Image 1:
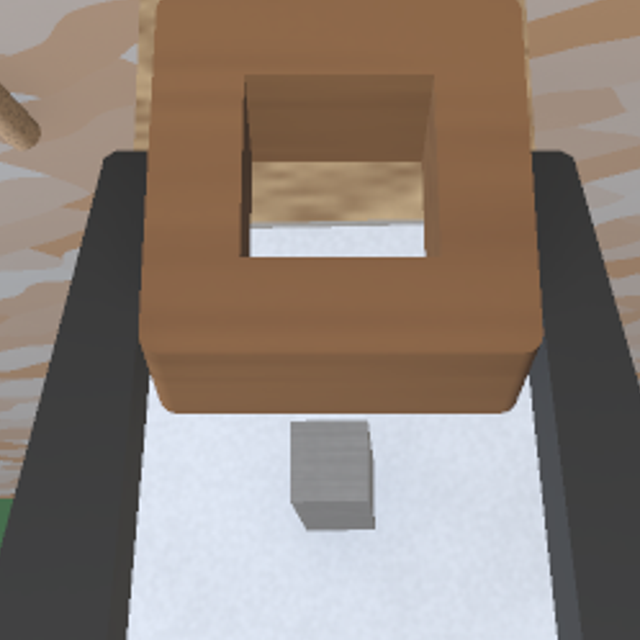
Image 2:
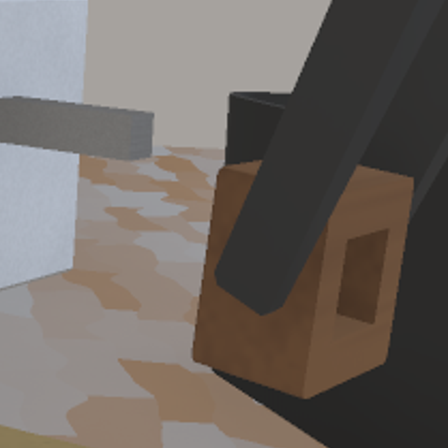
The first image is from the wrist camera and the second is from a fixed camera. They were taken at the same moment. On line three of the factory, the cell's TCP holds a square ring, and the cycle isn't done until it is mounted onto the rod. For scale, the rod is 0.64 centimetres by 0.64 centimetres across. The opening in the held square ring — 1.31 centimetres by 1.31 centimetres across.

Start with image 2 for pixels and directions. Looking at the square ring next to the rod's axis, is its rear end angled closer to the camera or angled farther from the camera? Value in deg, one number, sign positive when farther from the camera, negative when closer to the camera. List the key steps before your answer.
If it were straight, the square ring would be seen about 67° from end-on
It's seen about 65° from end-on
Its rear end leans 67 - 65 = 2° closer to the camera, so its leading end points farther from the camera
Answer: -2
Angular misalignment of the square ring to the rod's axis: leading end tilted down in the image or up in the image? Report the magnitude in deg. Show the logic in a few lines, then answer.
Leading end at (250, 252)
10 mm back along its center line: (319, 272)
If it were straight, that would be at (322, 265)
The difference has a component of 6.8 px down in the image
At about 7.76 px/mm, that's 6.8 / 7.76 = 0.9 mm
Its rear end leans asin(0.9 / 10) = 5° that way, so its leading end points up in the image
Answer: 5° up
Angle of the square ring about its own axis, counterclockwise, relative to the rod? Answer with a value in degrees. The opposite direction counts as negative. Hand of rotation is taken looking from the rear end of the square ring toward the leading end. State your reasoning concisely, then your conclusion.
Across its leading end, its midline runs from (237, 345) to (264, 158)
Matched to the rod, that would run from (237, 345) to (263, 159)
So it's rolled about 0°
Answer: 0
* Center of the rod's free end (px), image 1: (329, 460)
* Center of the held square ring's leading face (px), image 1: (337, 243)
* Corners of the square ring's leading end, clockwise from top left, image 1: (174, 87), (499, 87), (518, 414), (158, 414)
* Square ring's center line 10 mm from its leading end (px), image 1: (338, 194)
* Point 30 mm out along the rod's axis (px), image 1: (309, 396)
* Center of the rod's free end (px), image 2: (141, 136)
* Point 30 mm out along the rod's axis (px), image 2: (347, 164)
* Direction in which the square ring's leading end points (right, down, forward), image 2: [-0.78, -0.16, 0.61]
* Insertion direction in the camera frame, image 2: [-0.81, -0.08, 0.58]
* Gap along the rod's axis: 18.2 mm
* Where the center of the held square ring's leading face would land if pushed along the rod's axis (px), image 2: (130, 231)
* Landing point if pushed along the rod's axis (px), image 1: (346, 298)
